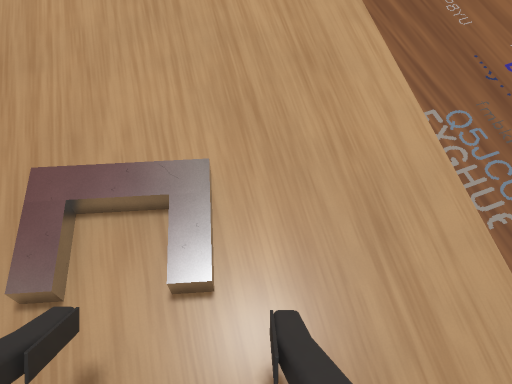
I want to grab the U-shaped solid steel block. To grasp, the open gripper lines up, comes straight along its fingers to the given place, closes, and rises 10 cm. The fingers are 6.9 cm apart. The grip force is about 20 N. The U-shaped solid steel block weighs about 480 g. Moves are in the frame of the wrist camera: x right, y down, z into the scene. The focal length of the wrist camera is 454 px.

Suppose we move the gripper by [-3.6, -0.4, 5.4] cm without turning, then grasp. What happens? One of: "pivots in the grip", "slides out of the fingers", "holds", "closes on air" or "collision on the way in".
collision on the way in
